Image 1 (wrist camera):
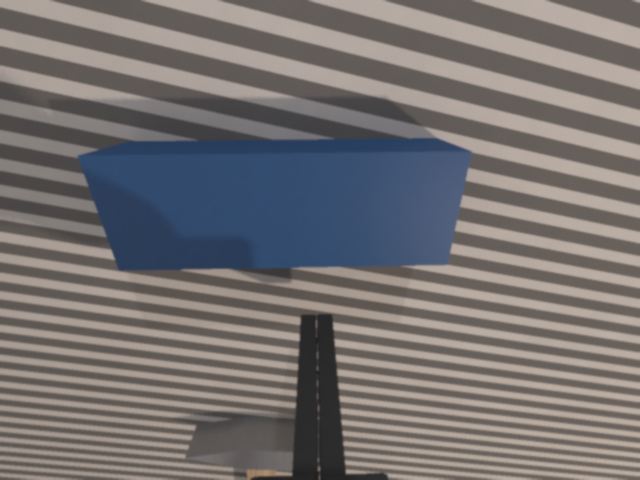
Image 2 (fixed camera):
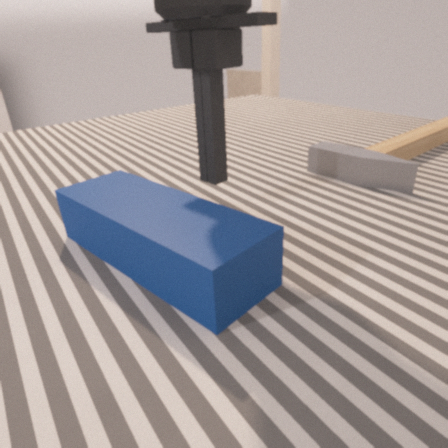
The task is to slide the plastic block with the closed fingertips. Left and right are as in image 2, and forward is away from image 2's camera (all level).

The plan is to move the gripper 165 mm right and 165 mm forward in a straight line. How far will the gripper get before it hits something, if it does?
All the way
